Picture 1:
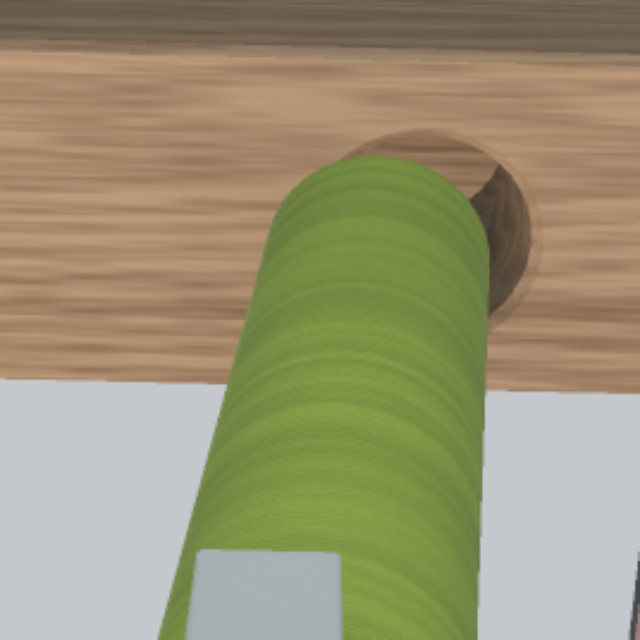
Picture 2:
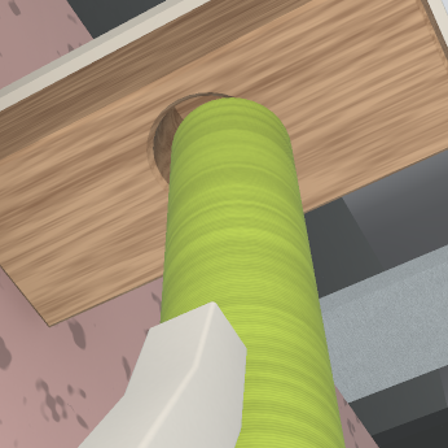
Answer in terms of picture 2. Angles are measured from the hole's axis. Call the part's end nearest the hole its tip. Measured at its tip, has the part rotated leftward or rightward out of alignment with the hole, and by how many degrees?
Leftward, 4°

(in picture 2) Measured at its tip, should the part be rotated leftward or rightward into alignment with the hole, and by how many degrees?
Rightward, 4°

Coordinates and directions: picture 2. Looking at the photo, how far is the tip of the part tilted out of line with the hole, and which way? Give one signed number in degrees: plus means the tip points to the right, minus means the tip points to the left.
-4°

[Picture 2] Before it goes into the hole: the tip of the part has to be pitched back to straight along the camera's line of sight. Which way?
Toward the lens

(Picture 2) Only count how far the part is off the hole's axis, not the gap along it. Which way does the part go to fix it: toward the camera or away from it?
Away from the camera, 3 mm.

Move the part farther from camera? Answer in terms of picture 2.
Yes

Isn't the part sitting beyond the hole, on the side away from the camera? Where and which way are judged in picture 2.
No

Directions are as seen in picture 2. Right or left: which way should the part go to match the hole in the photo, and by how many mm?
Left, 4 mm

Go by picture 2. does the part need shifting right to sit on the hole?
no
